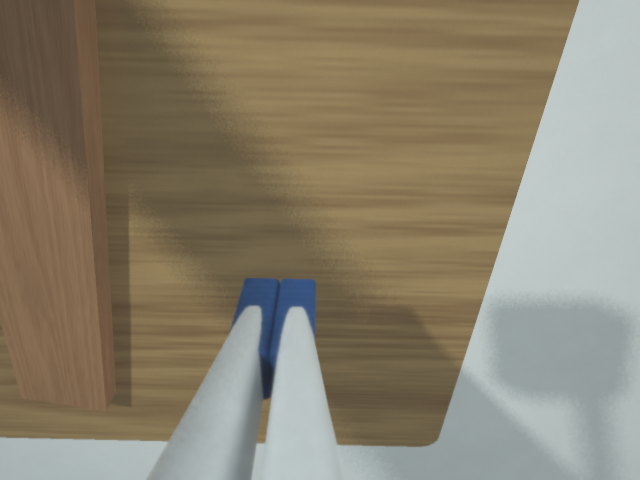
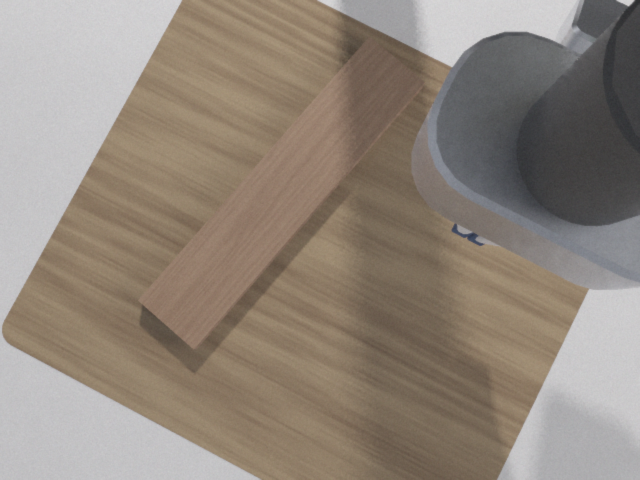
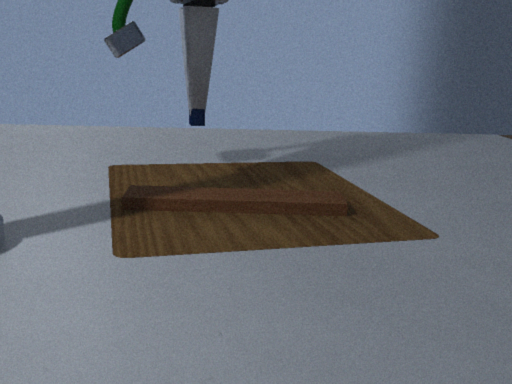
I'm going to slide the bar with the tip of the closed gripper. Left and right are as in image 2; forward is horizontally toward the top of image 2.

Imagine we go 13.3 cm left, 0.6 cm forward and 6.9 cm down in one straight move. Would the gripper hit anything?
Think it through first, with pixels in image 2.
Path of the gripper's tip: (472, 226) to (237, 230)
Height above the table: 6.4 cm to -0.5 cm
After 11.2 cm, a finger hits the bar at (285, 240).
Answer: Yes
